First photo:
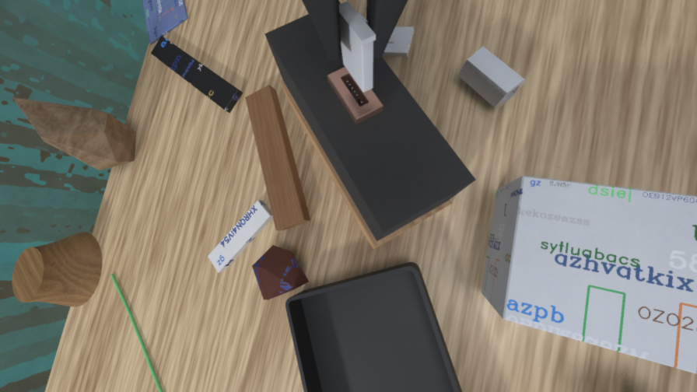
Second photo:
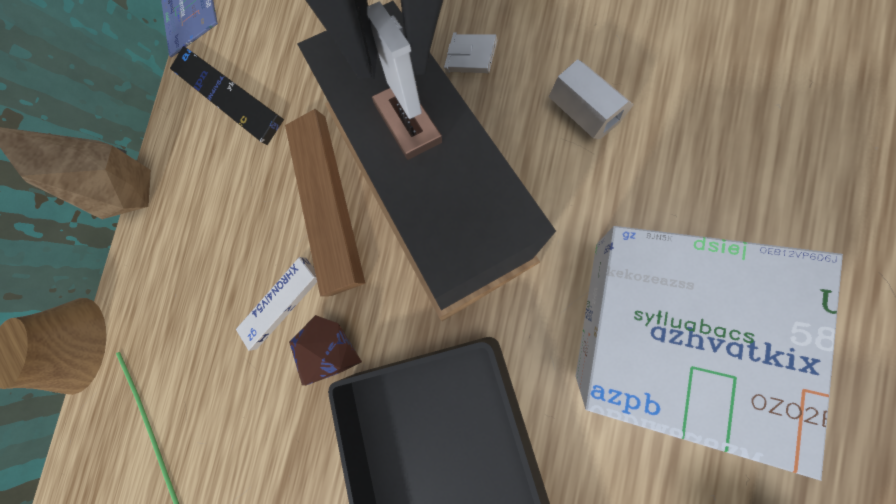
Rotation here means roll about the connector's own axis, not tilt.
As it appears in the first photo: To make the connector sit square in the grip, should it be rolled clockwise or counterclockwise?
Clockwise
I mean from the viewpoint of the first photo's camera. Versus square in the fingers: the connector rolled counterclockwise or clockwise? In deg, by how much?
23° counterclockwise
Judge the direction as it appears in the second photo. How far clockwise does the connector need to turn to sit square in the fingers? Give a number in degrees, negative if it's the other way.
23
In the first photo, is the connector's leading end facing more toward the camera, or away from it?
Away
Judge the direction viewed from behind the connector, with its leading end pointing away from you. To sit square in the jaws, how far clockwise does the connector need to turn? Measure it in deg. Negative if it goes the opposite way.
23
